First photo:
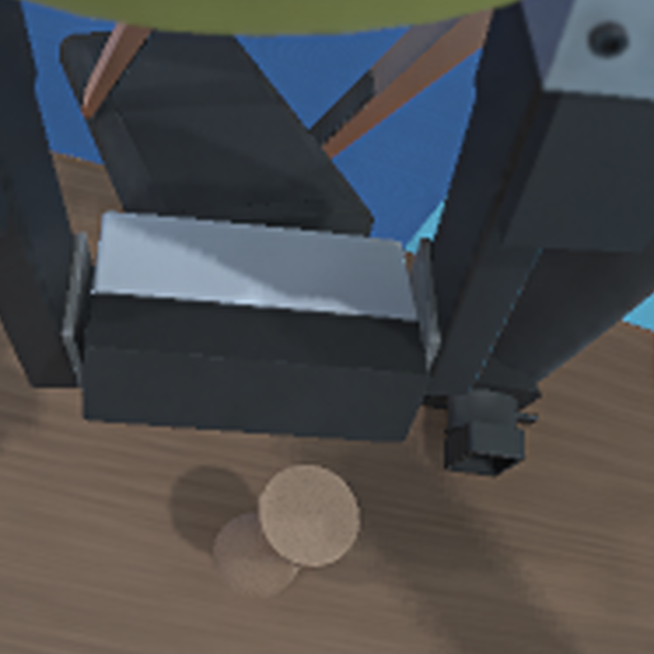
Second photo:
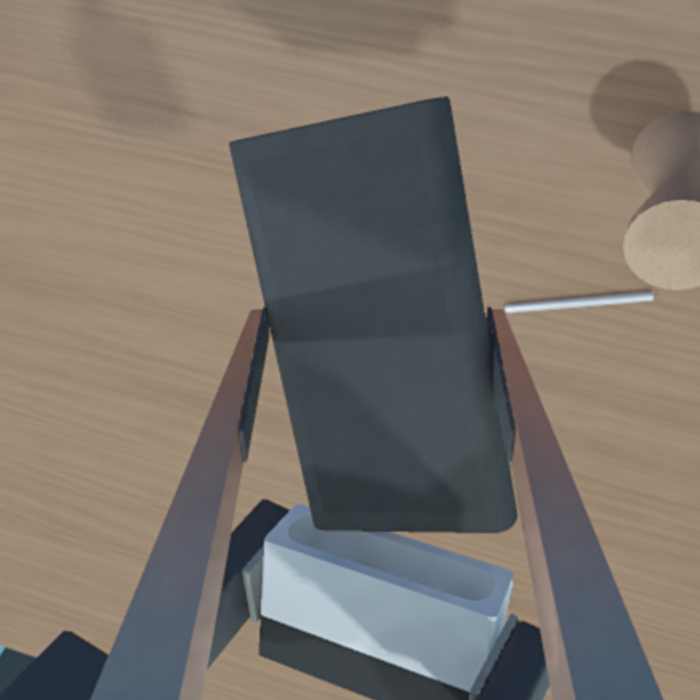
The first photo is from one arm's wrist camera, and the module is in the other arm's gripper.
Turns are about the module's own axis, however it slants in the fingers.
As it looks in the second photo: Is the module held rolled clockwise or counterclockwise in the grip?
Clockwise
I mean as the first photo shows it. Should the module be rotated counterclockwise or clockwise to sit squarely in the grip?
Clockwise
